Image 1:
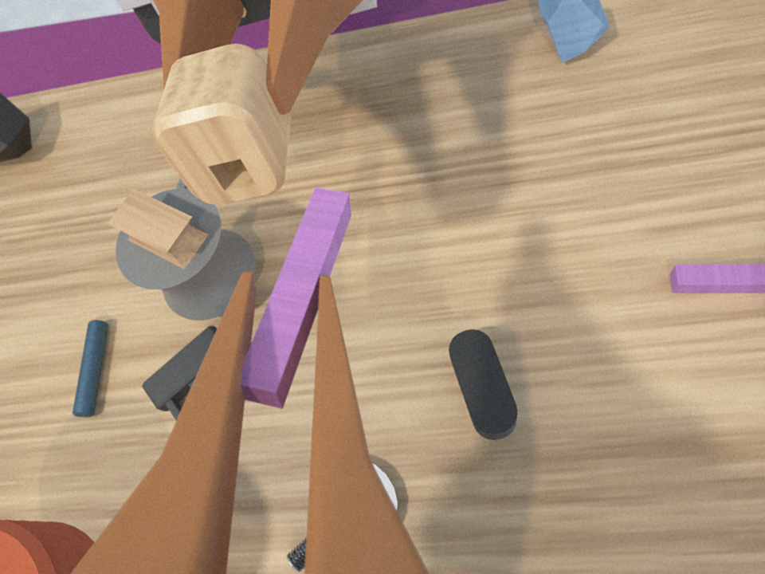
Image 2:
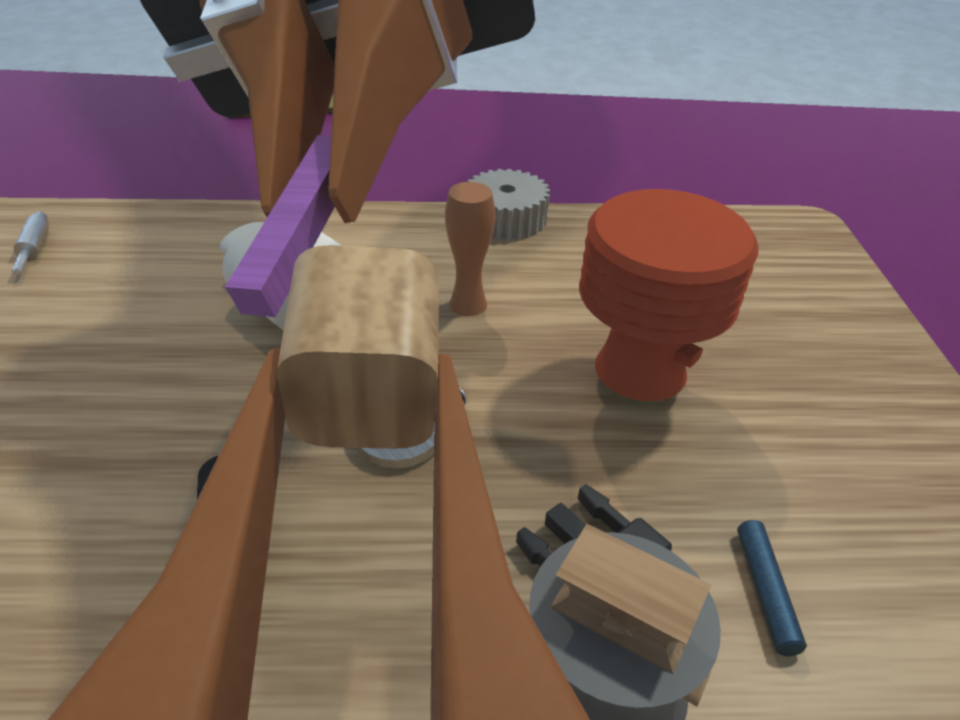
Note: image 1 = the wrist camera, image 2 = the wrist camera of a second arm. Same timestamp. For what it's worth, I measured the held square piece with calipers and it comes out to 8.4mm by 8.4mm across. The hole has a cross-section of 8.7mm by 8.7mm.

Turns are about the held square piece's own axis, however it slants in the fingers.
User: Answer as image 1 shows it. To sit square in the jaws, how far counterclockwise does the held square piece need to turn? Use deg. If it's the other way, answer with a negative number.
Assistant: -7

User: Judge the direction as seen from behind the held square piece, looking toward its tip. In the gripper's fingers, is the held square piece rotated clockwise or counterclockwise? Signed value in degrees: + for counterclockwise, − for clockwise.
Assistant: +7

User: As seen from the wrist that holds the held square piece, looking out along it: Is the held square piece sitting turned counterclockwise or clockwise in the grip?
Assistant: counterclockwise
